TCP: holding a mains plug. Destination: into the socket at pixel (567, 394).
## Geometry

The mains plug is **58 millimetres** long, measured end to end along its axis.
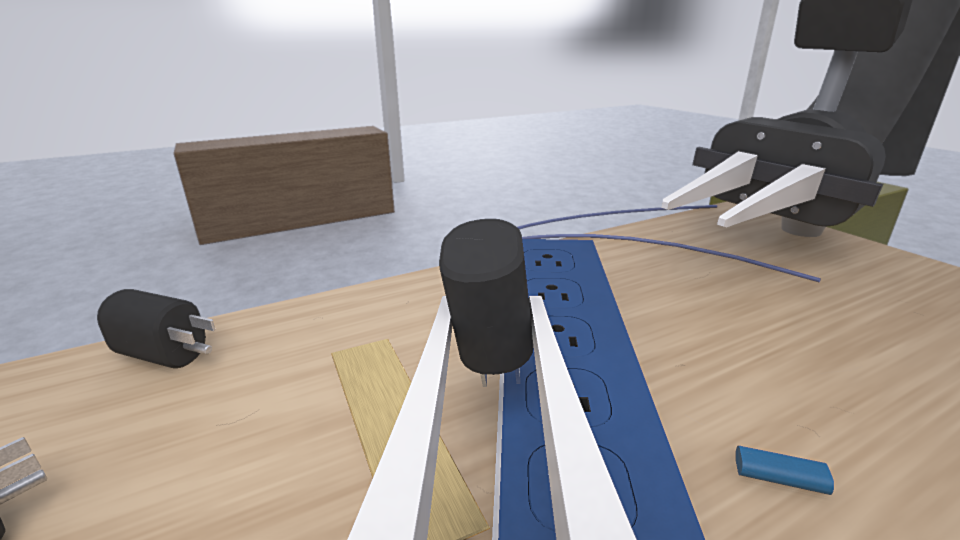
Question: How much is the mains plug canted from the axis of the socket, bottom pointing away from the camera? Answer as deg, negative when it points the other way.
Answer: 10

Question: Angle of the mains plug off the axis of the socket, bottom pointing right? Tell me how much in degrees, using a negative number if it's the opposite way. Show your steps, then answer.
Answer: Bottom at [501, 369]
50 mm back along its center line: [483, 264]
If it were straight, that would be at [502, 251]
The difference has a component of 16.2 px left
At about 2.96 px/mm, that's 16.2 / 2.96 = 5.5 mm
Its upper end leans asin(5.5 / 50) = 6° that way, so its bottom points right
=> 6
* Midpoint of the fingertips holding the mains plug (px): [491, 300]
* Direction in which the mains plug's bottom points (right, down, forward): [0.14, 0.81, 0.56]
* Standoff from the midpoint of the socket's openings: 12.1 mm
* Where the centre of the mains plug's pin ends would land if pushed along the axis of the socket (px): [501, 394]
